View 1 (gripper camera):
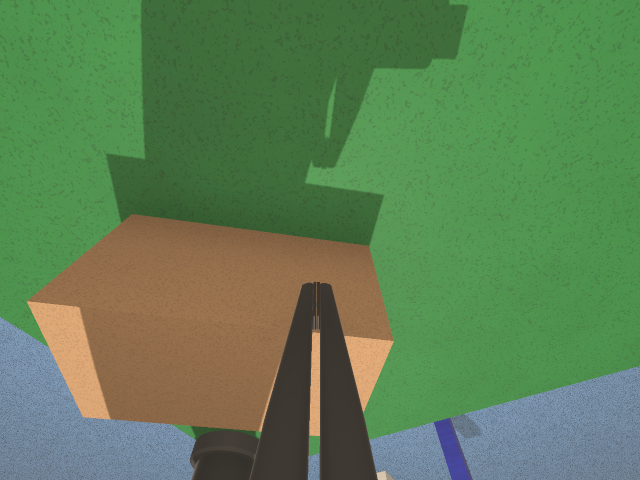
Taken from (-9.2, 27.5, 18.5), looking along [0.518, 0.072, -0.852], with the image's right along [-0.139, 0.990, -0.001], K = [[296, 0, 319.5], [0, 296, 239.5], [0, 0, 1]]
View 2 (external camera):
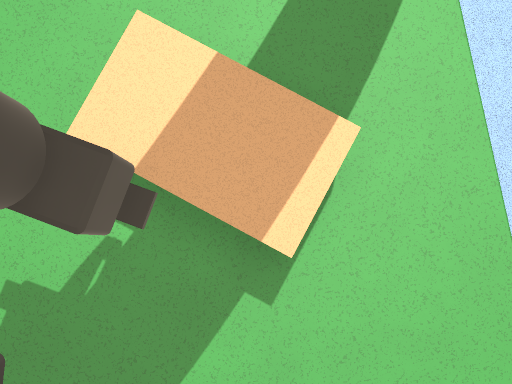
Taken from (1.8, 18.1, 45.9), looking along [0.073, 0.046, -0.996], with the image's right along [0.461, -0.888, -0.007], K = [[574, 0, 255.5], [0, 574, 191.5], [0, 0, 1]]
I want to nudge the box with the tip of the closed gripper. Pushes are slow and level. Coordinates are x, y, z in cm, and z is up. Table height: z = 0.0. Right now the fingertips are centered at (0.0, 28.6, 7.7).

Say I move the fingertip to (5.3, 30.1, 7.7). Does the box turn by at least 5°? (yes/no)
yes

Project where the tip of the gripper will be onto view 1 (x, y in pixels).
(329, 361)

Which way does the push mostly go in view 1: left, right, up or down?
down

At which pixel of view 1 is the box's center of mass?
(239, 323)

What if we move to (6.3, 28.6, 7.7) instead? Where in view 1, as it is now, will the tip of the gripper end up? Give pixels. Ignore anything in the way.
(302, 370)

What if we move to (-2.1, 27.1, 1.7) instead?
(297, 194)
